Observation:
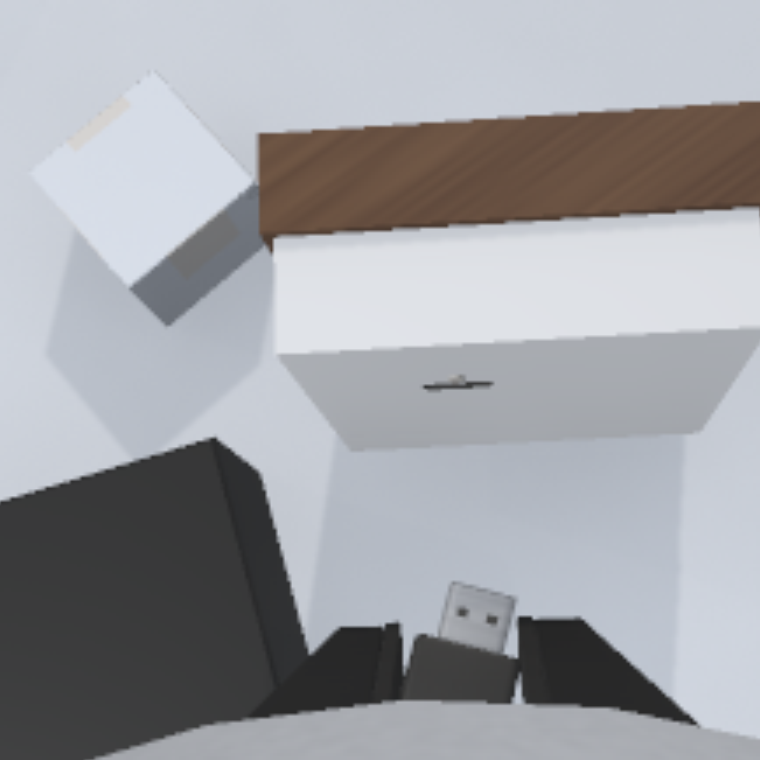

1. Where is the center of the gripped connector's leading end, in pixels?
(484, 589)
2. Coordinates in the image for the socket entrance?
(458, 385)
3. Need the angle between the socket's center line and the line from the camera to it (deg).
76
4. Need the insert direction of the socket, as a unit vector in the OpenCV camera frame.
[-0.04, -0.98, 0.18]
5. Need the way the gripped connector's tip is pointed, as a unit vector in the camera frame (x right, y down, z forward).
[0.25, -0.96, 0.14]
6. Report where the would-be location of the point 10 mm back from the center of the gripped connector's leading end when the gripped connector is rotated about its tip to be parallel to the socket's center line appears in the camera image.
(488, 673)
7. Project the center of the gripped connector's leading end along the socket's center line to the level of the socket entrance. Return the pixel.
(475, 394)
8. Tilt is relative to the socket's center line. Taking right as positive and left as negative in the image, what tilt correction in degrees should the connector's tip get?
-17°
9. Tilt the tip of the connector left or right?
Left
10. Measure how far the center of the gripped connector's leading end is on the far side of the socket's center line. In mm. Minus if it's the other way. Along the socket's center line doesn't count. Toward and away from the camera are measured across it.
5
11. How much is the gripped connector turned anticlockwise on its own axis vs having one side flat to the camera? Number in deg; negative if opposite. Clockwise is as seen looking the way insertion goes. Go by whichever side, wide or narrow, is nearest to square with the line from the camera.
1
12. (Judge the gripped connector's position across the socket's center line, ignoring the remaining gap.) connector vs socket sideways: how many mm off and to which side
2 mm, right
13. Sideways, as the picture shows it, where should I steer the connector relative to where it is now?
Further left
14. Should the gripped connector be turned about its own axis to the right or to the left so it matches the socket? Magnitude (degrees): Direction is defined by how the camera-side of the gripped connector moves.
2° left
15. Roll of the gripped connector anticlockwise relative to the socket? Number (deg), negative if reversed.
-2
